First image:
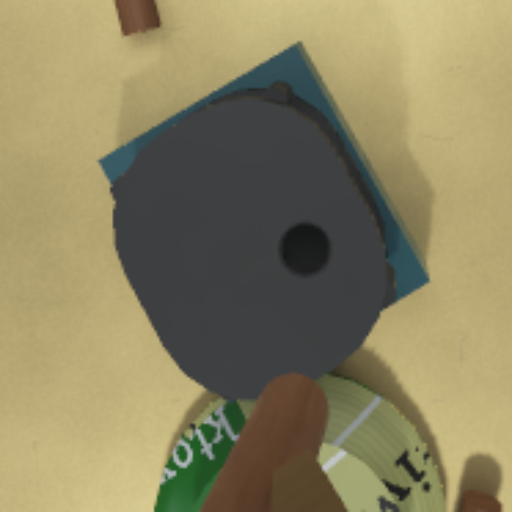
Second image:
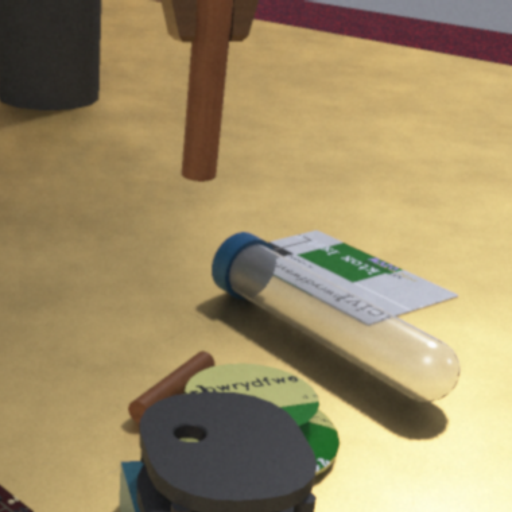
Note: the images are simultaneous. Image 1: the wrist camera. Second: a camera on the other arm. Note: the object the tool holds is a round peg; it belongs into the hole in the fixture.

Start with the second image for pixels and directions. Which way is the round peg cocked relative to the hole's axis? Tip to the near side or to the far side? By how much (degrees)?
far side, 5 degrees
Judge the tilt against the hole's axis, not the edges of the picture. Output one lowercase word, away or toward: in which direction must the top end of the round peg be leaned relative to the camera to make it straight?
away
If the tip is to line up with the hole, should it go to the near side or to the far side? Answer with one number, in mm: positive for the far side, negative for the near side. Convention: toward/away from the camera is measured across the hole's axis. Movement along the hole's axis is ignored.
-3
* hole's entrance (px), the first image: (305, 249)
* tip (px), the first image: (292, 412)
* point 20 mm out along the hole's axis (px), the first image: (296, 279)
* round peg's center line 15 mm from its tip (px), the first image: (274, 457)
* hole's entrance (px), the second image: (190, 432)
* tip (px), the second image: (198, 174)
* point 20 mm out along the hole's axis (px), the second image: (195, 364)
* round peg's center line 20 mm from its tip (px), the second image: (206, 90)
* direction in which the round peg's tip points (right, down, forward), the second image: [-0.03, 0.85, 0.53]
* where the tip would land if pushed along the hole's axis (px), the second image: (181, 425)
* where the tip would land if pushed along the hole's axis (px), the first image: (322, 261)
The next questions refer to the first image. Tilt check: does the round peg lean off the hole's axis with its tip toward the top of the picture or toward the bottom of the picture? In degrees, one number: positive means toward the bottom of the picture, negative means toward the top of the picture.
5
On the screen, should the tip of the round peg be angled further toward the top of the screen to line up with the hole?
Yes
